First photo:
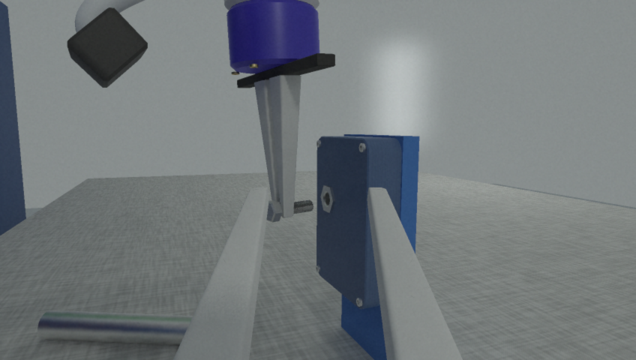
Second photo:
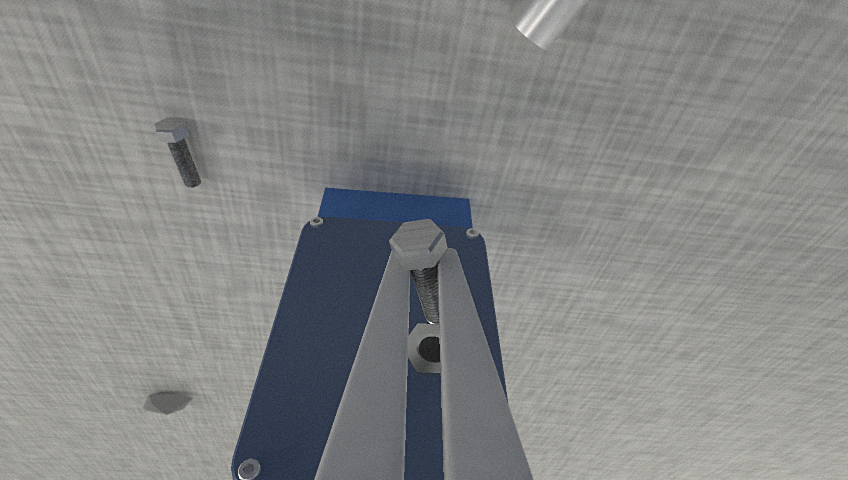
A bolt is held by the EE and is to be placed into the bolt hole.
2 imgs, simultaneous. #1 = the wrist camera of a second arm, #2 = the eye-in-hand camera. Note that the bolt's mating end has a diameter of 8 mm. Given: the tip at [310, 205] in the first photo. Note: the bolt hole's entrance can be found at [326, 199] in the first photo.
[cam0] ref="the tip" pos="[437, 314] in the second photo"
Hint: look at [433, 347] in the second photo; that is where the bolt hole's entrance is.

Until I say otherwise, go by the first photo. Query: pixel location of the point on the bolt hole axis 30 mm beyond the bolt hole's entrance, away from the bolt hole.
[285, 201]
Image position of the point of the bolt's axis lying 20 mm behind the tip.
[286, 209]
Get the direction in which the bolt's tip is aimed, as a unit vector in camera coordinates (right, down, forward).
[0.77, -0.08, 0.63]
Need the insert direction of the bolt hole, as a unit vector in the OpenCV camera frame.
[0.92, -0.04, 0.39]
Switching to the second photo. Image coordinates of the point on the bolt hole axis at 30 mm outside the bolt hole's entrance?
[445, 286]
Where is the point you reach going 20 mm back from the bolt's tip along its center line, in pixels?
[425, 271]
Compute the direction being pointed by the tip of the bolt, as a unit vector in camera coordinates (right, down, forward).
[0.19, 0.71, 0.68]
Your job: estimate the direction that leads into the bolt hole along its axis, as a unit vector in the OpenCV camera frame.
[-0.10, 0.72, 0.69]
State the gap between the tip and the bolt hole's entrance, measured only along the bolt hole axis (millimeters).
12.1
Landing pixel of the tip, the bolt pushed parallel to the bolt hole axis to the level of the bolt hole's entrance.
[433, 337]
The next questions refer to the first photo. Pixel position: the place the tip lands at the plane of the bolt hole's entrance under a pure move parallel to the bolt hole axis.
[326, 204]
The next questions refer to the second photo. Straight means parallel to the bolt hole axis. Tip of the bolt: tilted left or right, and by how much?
Right by 16°
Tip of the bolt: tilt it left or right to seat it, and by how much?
Left by 16°
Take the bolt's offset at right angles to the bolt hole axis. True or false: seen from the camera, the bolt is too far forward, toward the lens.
False
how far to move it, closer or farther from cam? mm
closer, 3.8 mm
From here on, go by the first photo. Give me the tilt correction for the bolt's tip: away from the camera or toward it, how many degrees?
Toward the camera, 16°
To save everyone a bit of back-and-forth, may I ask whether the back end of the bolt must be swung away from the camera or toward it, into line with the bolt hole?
Away
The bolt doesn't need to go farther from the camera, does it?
No, it doesn't.
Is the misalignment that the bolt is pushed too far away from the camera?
Yes
